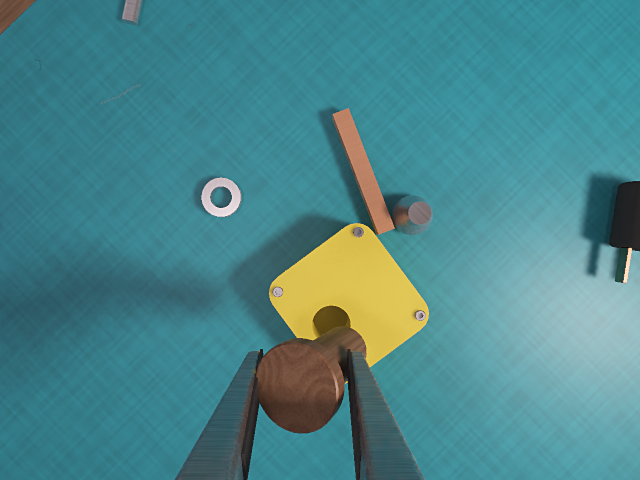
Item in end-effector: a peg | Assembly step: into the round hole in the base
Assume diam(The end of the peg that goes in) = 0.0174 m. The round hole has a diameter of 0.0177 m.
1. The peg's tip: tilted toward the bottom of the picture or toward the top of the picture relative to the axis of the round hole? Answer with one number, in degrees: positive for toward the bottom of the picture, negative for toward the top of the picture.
-1
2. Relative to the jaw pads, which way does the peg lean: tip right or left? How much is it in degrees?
right, 21 degrees
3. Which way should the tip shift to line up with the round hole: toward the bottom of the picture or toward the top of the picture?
up
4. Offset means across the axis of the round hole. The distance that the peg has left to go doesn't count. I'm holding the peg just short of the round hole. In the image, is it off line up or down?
down
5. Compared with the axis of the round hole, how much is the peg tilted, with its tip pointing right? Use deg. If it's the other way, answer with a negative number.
+21
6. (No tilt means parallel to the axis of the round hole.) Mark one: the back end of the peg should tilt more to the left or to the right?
right
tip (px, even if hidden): (344, 349)
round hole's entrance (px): (331, 324)
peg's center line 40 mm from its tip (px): (301, 382)
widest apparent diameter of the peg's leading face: 43 px
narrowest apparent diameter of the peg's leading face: 38 px
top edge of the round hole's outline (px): (331, 305)
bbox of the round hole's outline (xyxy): [312, 305, 350, 344]
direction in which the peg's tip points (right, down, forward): [0.37, -0.01, 0.93]
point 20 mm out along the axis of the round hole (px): (332, 333)
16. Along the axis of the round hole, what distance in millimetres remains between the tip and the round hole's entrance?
Unclear from nearly end-on: about 25 to 47 mm. A look from the side would help.
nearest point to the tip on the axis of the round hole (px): (334, 343)
